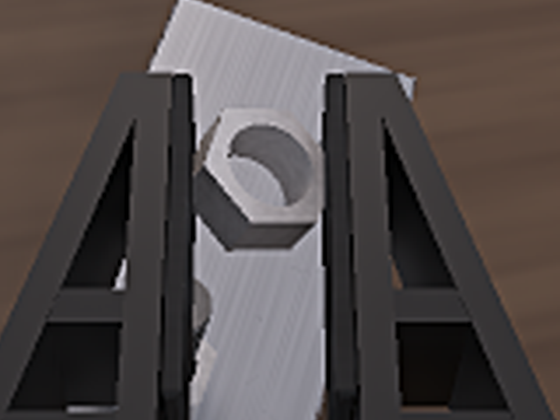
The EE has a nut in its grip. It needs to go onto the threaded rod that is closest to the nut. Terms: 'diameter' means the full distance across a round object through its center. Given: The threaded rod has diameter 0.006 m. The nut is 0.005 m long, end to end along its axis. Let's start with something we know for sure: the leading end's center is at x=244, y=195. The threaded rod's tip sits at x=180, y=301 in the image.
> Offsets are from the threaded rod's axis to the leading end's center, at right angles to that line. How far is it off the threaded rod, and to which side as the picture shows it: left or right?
2.1 mm to the right
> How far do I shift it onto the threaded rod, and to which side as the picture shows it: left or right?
2.1 mm to the left
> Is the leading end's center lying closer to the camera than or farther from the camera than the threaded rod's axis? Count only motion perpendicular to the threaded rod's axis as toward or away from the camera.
Farther
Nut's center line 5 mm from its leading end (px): x=270, y=165
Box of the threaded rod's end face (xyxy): [147, 272, 213, 331]
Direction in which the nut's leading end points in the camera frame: [-0.40, 0.46, 0.79]
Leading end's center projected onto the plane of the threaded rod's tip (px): x=206, y=298
